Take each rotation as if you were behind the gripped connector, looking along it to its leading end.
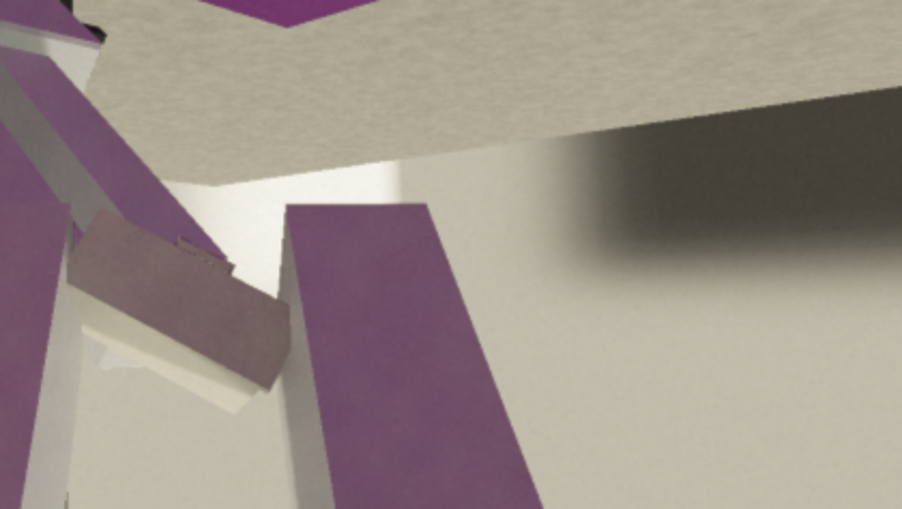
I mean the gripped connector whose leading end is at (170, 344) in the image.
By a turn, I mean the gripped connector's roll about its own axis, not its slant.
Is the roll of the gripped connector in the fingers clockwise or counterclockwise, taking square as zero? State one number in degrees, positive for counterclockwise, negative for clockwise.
-28
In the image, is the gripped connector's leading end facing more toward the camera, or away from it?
Away
